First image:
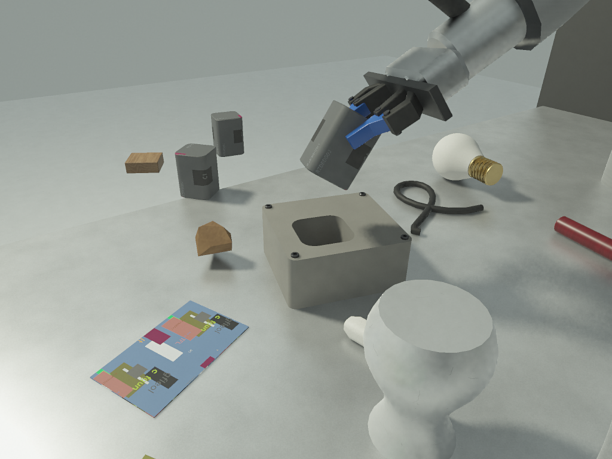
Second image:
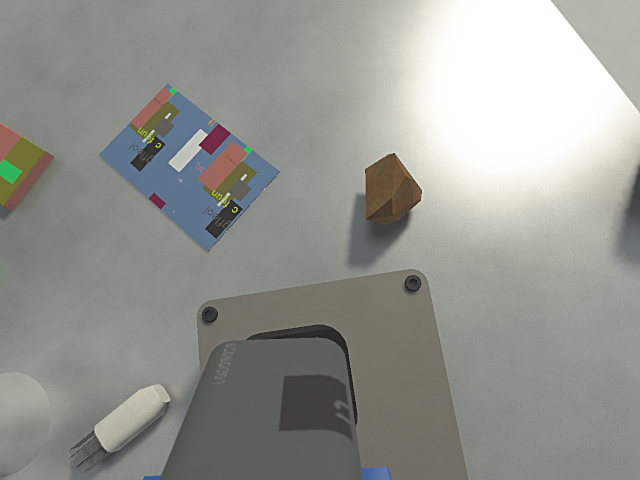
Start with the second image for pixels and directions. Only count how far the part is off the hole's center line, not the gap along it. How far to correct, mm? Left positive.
4 mm

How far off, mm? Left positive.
-4 mm

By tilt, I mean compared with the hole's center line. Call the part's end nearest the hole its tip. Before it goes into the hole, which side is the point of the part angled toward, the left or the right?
It's angled toward the left.

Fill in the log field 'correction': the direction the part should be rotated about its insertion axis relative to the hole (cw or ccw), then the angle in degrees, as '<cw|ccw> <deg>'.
ccw 8.0

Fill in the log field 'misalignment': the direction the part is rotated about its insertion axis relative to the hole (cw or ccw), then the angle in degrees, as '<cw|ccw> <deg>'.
cw 8.0

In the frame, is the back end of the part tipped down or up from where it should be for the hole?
down

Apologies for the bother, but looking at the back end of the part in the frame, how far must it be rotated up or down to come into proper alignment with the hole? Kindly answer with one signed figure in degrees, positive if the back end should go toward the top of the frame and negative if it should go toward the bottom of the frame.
+31.1°

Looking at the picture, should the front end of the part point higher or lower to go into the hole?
lower
